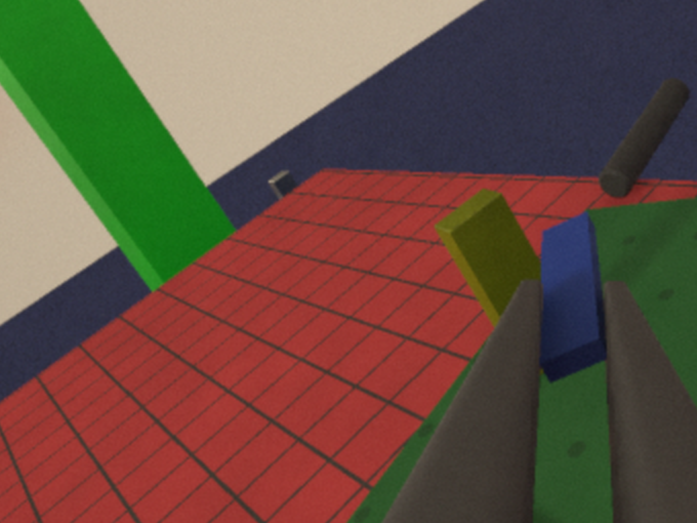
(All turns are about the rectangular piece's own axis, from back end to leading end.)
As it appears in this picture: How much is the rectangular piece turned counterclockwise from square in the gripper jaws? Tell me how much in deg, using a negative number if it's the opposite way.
+26
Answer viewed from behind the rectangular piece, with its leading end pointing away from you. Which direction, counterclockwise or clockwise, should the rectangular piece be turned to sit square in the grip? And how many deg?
Clockwise, 26°
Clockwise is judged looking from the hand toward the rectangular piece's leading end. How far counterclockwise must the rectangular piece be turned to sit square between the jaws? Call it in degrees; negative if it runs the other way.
-26
